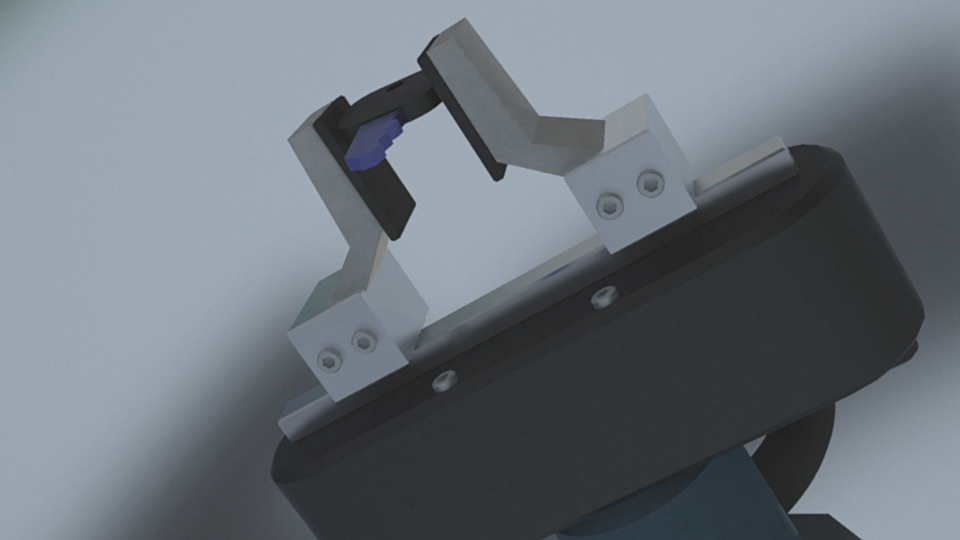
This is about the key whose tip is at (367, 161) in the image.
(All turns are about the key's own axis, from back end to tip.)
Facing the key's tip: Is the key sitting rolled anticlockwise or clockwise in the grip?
Clockwise
